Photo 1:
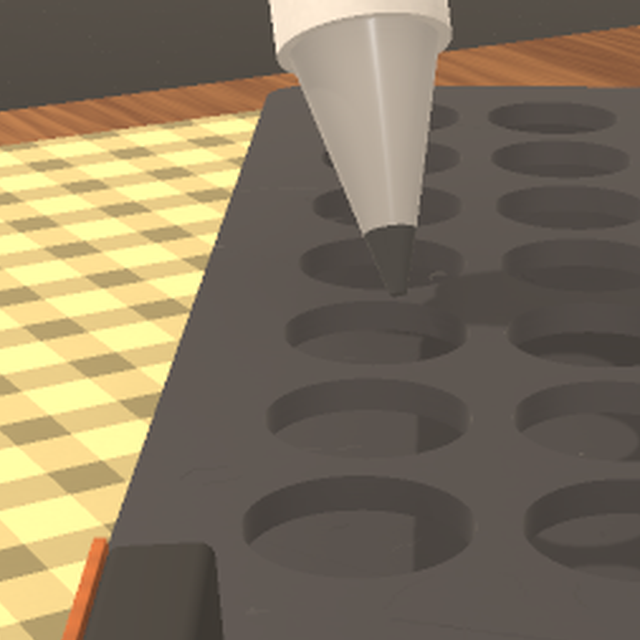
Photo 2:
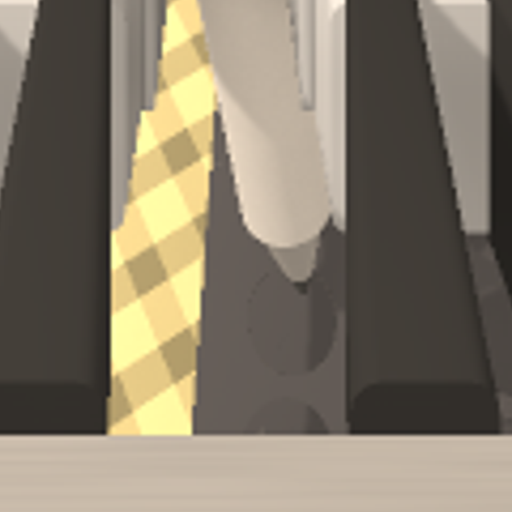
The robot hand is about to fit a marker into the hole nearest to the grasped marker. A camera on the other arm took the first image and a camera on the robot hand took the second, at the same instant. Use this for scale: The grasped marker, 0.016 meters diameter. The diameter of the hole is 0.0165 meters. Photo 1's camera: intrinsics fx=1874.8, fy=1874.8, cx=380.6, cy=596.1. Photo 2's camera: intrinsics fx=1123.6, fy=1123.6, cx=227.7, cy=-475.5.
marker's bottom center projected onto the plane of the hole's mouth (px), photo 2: (303, 291)
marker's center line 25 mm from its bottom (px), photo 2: (284, 195)
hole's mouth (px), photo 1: (376, 331)
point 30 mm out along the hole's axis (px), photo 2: (291, 316)
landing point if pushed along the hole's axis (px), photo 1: (398, 314)
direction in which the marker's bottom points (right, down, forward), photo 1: [0.13, 0.99, -0.07]
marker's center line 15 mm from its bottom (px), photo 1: (376, 132)

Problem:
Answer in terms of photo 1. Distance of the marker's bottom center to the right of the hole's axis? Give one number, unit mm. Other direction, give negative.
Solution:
2.0

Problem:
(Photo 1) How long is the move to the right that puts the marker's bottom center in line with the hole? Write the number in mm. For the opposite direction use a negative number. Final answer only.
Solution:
-2.0
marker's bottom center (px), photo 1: (398, 294)

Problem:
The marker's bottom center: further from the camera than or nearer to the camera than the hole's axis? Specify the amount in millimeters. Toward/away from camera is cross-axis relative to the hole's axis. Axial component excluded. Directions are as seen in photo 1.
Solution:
4.4 mm further

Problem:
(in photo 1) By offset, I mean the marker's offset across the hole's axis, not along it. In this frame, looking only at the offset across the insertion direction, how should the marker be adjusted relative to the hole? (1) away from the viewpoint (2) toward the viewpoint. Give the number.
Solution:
2
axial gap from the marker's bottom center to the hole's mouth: 1.9 mm

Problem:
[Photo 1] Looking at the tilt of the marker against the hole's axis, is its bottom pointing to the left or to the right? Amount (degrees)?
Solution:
7.8° right

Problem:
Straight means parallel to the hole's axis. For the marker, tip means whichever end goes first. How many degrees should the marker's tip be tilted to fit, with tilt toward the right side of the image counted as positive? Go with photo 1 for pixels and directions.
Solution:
-7.8°
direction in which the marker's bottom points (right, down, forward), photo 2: [0.15, 0.92, 0.36]
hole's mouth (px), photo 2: (291, 319)
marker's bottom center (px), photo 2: (303, 290)

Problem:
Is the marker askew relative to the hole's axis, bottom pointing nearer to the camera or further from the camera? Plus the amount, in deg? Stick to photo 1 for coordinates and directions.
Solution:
32.0° nearer

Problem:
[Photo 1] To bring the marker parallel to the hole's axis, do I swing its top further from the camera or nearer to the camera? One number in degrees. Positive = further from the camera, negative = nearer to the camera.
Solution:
-32.0
